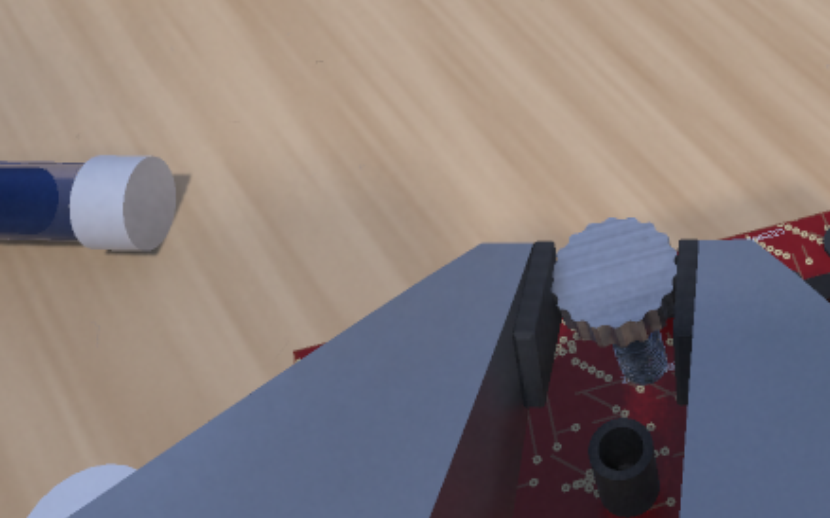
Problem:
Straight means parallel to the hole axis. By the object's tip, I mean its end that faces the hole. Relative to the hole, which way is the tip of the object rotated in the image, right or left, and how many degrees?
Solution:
Right, 4 degrees
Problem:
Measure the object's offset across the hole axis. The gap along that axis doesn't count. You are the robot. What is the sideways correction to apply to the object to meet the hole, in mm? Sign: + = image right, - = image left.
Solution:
-5.2 mm
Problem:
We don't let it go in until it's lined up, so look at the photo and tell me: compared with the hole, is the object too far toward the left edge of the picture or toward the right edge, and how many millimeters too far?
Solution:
Toward the right edge, 5.2 mm
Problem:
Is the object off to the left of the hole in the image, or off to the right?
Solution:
It's off to the right.
